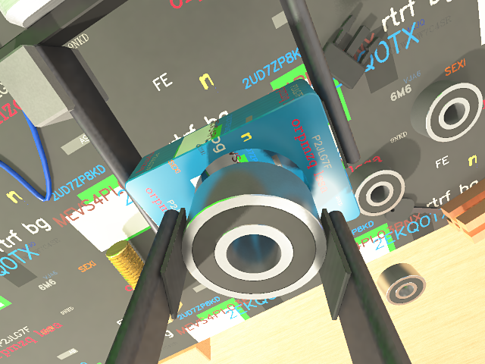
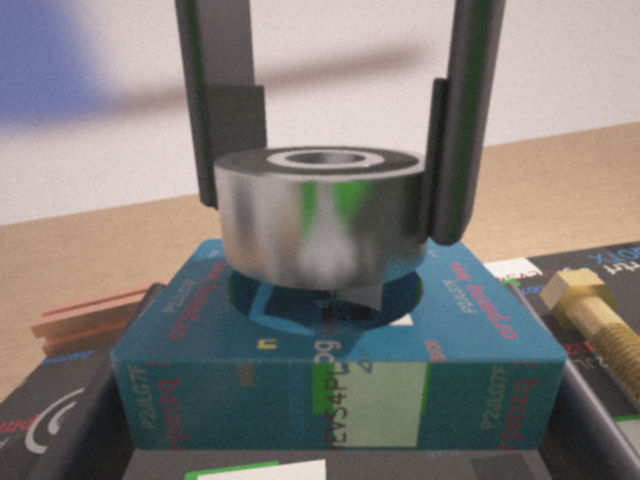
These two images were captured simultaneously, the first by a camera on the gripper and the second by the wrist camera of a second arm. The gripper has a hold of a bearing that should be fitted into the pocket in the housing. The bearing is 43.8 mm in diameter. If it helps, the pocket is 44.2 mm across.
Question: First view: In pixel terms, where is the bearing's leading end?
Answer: [252, 216]
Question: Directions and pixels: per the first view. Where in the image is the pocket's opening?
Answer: [252, 201]
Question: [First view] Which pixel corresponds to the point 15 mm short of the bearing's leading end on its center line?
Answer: [253, 246]
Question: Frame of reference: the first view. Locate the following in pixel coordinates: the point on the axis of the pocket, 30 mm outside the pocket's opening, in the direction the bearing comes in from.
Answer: [254, 261]
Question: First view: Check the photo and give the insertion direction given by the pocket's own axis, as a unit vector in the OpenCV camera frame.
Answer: [0.01, -0.54, 0.84]
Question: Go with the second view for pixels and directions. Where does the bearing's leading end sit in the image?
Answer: [325, 242]
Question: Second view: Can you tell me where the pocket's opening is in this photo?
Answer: [324, 278]
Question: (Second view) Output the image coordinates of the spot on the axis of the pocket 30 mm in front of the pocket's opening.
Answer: [325, 143]
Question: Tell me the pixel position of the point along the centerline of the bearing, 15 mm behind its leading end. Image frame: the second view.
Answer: [325, 174]
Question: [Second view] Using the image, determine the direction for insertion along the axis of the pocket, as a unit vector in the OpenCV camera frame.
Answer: [0.00, 0.93, 0.38]
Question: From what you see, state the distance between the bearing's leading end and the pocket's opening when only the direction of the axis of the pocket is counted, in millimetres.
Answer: 9 mm
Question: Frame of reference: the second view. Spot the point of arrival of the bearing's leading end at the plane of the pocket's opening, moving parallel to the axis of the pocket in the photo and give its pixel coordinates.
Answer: [324, 278]
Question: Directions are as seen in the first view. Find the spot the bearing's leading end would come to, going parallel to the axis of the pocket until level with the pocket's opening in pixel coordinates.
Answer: [252, 201]
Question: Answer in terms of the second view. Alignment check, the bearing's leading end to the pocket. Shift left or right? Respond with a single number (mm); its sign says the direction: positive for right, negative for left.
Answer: 0
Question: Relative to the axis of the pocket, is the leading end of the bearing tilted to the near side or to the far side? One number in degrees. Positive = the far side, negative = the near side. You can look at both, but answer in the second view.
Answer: 0
